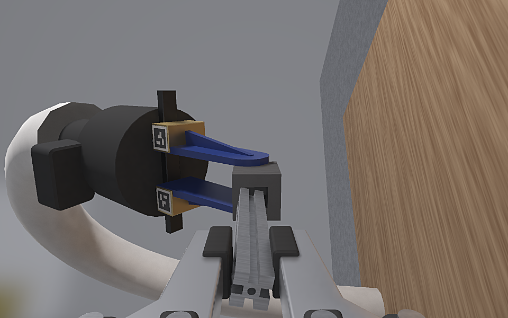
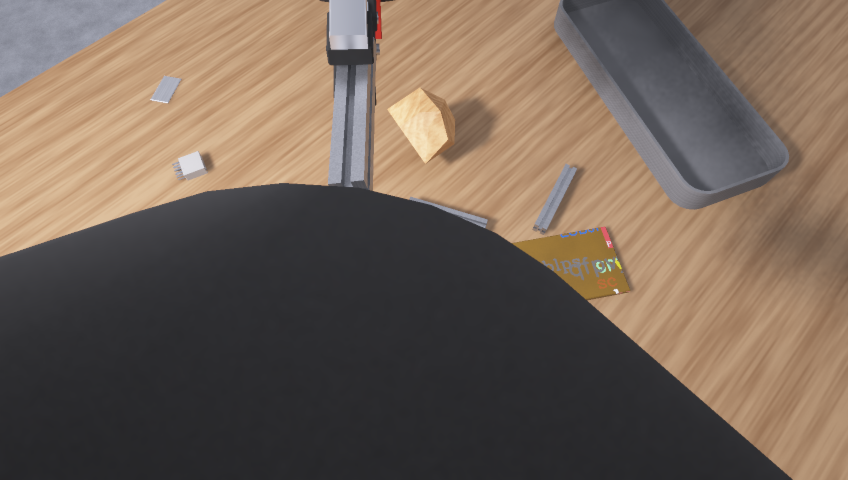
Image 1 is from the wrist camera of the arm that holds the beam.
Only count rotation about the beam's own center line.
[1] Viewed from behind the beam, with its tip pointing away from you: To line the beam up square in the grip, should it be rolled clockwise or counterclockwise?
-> Counterclockwise
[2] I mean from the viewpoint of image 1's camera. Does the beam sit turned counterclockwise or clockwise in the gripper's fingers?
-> Clockwise
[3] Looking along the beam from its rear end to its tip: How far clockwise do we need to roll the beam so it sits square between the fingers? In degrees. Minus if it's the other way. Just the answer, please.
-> -11
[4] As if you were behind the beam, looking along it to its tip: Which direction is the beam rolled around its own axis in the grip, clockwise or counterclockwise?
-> Clockwise
